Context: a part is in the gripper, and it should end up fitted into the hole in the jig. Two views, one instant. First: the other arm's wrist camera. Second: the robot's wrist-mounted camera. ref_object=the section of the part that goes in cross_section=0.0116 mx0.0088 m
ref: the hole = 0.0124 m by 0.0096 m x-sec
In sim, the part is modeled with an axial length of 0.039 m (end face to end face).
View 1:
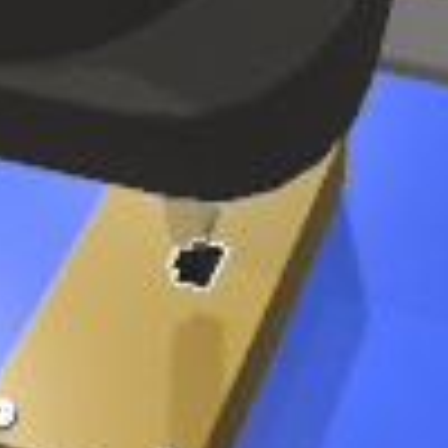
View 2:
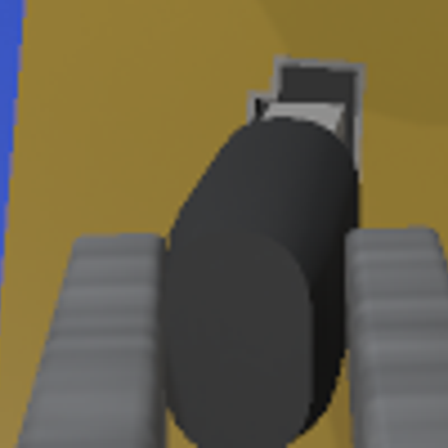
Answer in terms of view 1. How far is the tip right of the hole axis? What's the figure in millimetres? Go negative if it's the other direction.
-0.4

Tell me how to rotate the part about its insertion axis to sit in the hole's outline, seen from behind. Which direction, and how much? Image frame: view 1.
Clockwise, 5 degrees

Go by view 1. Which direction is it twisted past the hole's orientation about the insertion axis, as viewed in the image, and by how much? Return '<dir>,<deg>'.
counterclockwise,5

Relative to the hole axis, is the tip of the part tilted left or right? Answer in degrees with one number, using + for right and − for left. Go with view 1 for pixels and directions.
5

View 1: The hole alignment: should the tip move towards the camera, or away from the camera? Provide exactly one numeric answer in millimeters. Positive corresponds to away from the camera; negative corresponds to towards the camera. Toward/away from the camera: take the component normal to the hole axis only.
0.0
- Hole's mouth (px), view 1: [200, 264]
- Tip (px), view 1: [197, 230]
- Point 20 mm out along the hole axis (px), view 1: [197, 198]
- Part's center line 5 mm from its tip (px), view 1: [194, 212]
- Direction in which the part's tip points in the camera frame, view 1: [0.11, 0.63, 0.77]
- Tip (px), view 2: [309, 173]
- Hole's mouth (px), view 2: [315, 136]
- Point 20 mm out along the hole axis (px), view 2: [312, 211]
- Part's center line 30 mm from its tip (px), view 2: [258, 291]
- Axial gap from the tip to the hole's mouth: 10.4 mm
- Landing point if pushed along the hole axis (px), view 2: [311, 136]
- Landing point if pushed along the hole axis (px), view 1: [198, 264]
